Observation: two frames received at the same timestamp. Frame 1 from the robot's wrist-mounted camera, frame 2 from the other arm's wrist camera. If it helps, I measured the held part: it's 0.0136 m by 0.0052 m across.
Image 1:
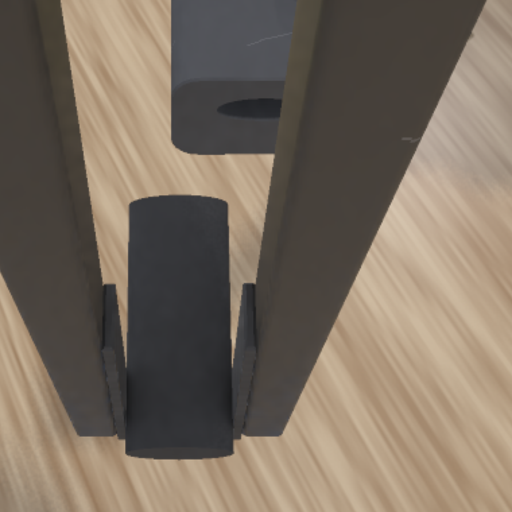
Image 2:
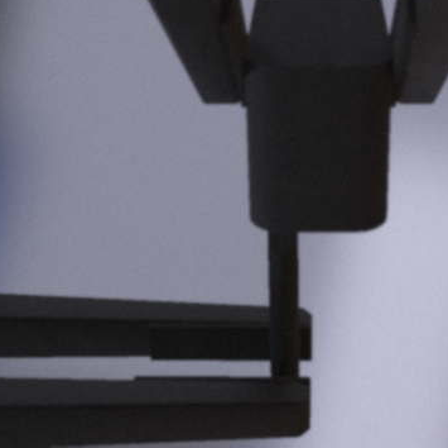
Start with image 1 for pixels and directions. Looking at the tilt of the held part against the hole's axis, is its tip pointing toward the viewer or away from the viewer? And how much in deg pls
0 degrees
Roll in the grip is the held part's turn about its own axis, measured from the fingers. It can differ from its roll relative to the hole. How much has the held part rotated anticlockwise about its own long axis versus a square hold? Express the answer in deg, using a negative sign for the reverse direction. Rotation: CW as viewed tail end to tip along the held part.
0
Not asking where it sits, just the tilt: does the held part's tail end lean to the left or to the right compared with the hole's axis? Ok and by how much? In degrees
0 degrees
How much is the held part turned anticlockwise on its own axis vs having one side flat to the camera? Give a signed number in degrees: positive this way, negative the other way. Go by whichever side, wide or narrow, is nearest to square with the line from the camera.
0
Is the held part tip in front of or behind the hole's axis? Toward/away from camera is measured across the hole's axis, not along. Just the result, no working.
In front
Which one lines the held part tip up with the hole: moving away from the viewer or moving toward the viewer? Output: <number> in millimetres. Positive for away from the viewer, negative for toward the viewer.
4.3
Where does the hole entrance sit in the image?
x=264, y=109
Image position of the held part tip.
x=178, y=204
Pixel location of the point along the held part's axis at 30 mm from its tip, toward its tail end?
x=179, y=411
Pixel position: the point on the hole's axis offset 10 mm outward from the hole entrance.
x=266, y=168
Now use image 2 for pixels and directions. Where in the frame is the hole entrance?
x=302, y=171
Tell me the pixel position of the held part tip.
x=283, y=231
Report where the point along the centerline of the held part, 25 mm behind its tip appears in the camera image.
x=284, y=352
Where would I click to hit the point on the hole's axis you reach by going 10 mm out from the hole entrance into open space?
x=302, y=229
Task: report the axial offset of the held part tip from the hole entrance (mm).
18.0 mm
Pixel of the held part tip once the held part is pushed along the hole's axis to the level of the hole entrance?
x=281, y=135
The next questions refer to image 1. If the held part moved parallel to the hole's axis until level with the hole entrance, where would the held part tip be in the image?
x=178, y=94
